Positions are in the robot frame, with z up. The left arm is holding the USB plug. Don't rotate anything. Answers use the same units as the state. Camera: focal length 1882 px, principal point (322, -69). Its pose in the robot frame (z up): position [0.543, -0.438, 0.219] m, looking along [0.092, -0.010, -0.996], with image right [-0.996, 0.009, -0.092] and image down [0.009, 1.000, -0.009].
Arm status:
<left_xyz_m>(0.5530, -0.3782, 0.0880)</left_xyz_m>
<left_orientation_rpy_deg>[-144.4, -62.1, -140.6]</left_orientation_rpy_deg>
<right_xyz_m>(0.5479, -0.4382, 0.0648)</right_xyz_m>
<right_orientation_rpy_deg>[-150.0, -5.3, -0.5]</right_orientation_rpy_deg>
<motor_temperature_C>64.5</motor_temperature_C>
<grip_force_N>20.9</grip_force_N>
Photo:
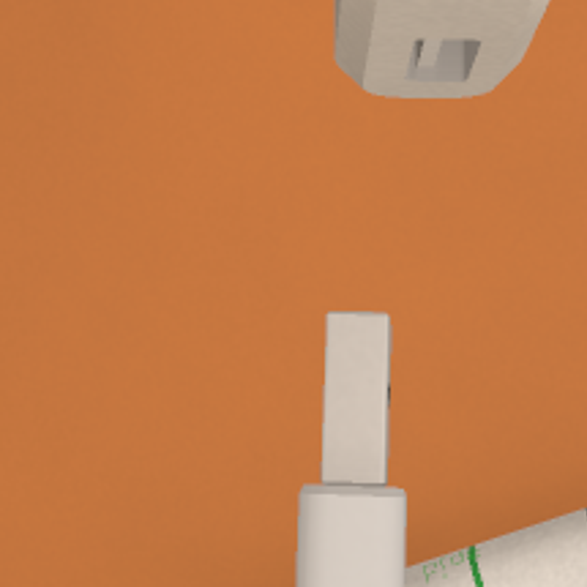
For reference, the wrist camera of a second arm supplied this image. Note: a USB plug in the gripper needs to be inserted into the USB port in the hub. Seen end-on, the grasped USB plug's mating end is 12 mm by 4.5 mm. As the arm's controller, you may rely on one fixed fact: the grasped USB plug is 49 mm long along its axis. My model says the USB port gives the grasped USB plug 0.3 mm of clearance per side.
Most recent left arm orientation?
[-144.4, -62.1, -140.6]
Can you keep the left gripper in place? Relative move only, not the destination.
(0.0000, 0.0000, 0.0000)
